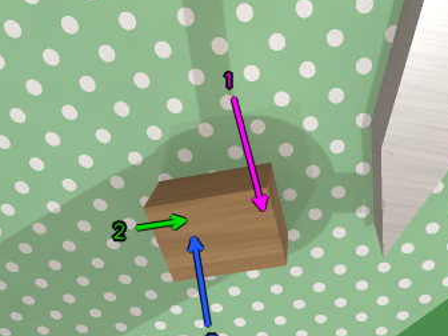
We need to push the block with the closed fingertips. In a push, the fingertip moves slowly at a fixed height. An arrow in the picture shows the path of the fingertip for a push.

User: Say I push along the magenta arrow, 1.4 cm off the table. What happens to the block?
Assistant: It slides, and turns clockwise by about 30° (seen from above).
